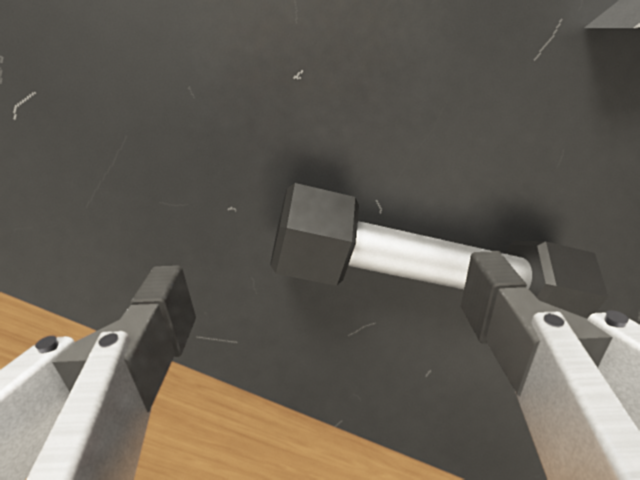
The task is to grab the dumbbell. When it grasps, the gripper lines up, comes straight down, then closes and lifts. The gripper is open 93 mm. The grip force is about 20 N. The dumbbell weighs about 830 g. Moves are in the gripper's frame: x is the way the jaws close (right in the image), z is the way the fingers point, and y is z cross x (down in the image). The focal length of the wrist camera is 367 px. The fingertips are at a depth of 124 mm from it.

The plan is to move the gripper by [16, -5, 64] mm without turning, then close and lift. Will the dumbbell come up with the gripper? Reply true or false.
false
